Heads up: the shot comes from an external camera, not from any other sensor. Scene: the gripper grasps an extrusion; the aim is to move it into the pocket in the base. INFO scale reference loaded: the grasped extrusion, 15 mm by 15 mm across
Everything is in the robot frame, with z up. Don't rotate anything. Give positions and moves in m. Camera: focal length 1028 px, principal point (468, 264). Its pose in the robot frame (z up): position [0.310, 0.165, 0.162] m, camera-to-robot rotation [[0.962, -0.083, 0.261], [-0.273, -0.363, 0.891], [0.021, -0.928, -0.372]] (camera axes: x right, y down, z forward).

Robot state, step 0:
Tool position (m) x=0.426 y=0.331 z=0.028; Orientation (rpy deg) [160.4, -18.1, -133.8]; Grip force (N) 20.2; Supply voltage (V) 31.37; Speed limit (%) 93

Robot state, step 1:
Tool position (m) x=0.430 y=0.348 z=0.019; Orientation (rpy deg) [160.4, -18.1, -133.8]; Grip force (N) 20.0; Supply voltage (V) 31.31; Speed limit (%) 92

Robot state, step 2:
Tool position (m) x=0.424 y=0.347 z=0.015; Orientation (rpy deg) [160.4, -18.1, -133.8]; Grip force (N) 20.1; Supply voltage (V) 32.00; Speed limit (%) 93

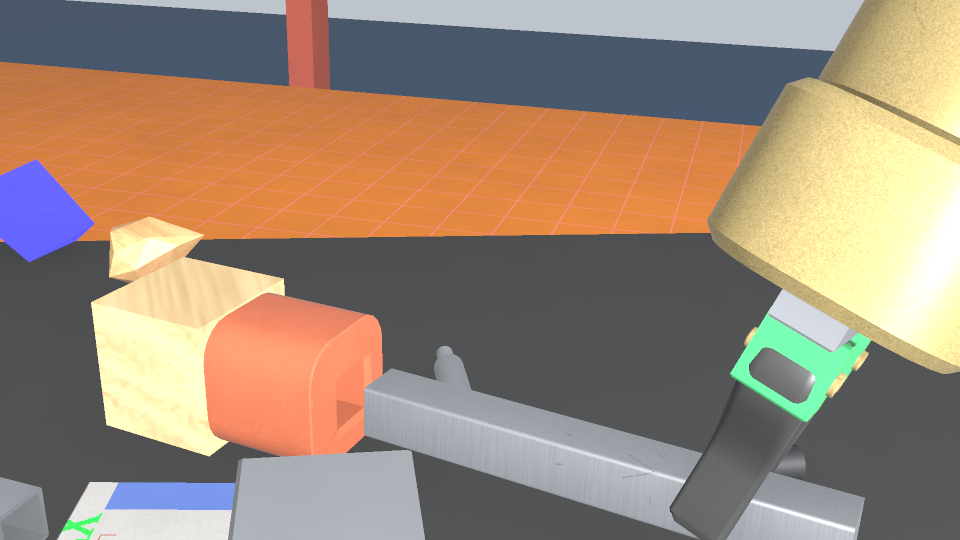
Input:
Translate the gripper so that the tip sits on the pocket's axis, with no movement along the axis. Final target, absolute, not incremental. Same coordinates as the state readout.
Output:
x=0.426 y=0.349 z=0.013
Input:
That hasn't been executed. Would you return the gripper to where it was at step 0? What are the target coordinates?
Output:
x=0.426 y=0.331 z=0.028
